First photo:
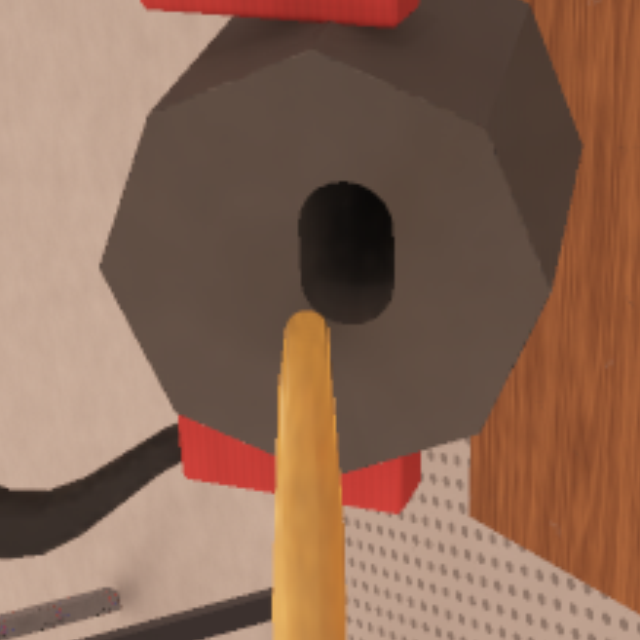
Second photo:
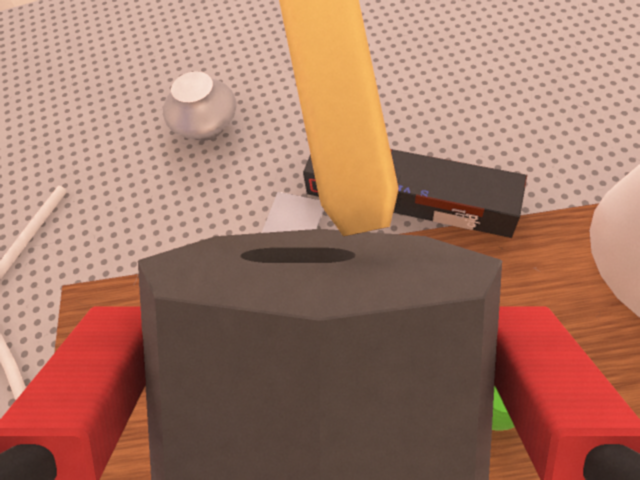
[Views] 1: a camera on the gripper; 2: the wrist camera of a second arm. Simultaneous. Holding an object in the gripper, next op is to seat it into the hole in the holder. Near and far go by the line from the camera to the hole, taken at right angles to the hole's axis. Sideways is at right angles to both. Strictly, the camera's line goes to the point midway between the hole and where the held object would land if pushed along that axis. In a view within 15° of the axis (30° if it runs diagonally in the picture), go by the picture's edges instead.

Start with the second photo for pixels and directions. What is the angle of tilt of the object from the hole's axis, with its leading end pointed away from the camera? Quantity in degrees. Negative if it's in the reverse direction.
-13
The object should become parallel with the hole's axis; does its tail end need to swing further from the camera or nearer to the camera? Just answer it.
Nearer
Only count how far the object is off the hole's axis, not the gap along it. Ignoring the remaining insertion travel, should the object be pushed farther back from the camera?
Yes.
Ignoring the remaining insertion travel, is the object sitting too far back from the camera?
No.
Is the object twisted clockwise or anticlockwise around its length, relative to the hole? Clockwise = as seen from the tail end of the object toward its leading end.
Clockwise
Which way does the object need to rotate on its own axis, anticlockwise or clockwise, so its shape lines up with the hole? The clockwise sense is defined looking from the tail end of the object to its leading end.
Anticlockwise
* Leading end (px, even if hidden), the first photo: (302, 348)
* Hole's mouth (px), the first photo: (346, 254)
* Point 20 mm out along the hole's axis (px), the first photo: (300, 353)
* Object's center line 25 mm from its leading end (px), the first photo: (304, 429)
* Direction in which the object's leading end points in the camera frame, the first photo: [-0.02, -0.36, 0.93]
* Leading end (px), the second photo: (366, 231)
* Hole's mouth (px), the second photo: (298, 254)
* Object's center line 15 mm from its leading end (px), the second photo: (339, 103)
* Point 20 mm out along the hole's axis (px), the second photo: (296, 83)
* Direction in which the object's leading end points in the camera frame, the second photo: [0.20, 0.98, -0.03]
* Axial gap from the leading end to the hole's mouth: 3.5 mm
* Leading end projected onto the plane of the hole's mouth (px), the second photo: (365, 261)
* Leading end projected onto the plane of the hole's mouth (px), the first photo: (310, 331)
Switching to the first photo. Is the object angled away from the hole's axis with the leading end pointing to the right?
No
